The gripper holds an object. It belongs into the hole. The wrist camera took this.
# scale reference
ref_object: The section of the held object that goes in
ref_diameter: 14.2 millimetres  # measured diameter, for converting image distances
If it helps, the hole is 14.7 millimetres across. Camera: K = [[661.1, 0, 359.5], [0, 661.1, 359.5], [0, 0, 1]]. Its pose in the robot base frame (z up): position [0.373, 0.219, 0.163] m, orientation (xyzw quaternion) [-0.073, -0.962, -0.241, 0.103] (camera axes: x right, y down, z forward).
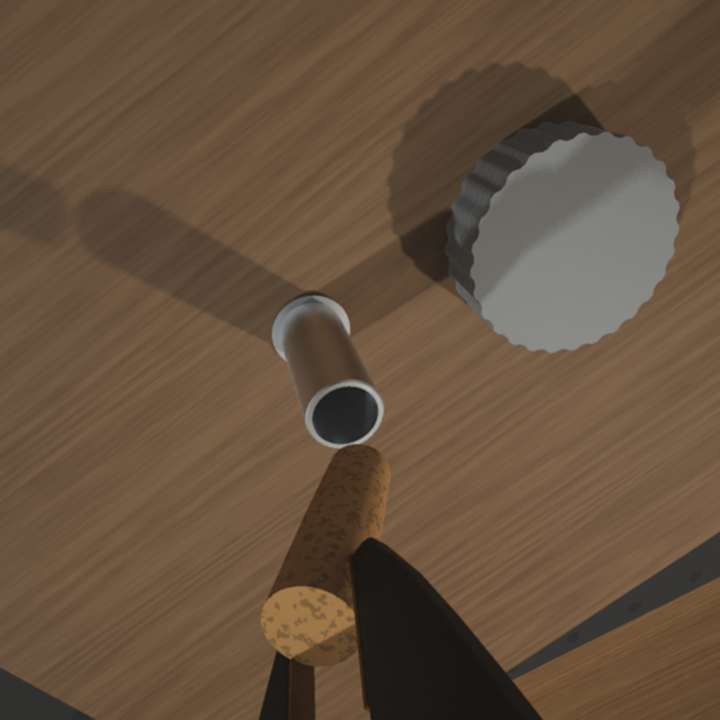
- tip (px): x=360, y=470
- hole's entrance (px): x=345, y=415
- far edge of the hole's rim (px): x=355, y=441
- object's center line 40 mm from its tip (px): x=314, y=615
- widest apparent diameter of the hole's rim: 68 px
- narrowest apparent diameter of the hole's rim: 56 px
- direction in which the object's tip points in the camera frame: [0.17, -0.38, 0.91]
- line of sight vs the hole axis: 34°
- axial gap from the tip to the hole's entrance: 12.2 mm
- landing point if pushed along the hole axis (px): x=347, y=437
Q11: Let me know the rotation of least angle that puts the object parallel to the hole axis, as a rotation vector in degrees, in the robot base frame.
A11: [-7, -23, 0]
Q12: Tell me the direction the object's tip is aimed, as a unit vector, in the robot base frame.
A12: [-0.38, 0.11, -0.92]
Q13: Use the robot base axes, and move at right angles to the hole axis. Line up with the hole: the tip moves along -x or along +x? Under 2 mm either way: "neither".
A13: neither
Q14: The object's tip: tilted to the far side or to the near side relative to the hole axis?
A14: far side
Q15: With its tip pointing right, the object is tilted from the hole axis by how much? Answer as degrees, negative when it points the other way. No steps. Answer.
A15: +21
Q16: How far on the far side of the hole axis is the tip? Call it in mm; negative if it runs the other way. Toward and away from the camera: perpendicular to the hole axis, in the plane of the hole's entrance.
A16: +5.5
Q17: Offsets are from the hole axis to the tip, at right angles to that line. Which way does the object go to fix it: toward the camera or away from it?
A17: Toward the camera, 5.5 mm.
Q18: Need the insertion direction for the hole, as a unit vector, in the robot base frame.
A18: [0.00, 0.00, -1.00]
